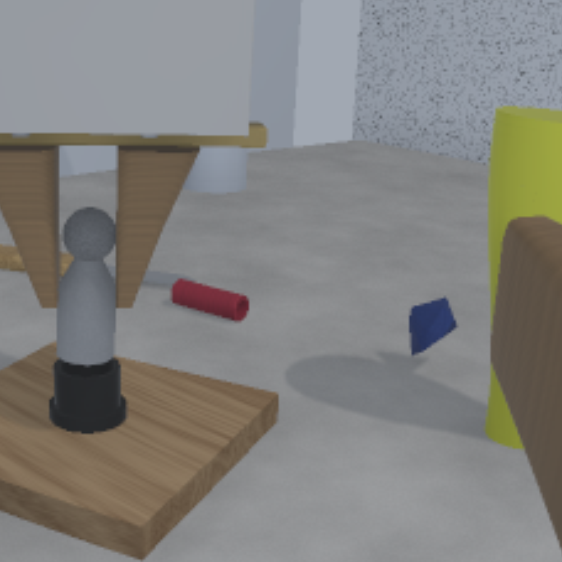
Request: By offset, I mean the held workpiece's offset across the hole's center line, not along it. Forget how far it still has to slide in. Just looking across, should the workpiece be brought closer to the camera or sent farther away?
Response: farther away
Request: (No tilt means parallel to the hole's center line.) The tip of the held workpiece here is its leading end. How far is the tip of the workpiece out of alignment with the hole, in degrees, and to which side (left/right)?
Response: 3 degrees, left
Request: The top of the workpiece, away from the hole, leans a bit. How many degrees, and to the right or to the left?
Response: 3° to the right
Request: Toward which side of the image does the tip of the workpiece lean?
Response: Left
